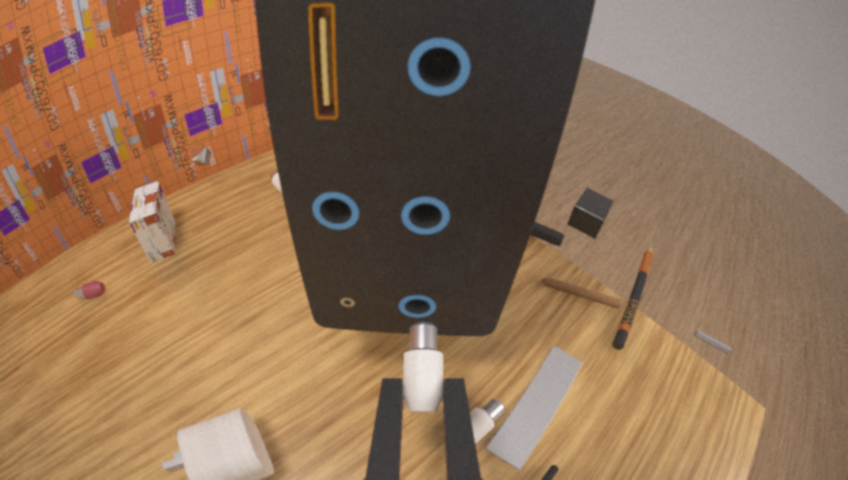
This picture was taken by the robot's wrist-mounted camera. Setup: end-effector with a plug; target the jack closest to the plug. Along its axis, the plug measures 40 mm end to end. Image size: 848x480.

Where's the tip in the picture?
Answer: (423, 325)
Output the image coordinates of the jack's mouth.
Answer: (417, 306)
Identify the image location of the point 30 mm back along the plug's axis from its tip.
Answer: (423, 390)
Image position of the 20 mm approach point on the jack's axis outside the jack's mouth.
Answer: (416, 342)
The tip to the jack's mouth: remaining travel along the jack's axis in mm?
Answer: 12.8 mm
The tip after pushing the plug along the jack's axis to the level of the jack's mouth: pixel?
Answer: (423, 302)
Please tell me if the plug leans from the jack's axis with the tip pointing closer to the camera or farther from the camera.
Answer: closer
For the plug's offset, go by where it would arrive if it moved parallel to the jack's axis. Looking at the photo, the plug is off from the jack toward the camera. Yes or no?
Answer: Yes
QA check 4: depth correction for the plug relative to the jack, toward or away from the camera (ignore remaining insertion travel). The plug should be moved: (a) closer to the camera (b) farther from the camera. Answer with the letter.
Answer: b
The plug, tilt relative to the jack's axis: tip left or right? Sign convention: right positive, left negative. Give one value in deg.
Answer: -1
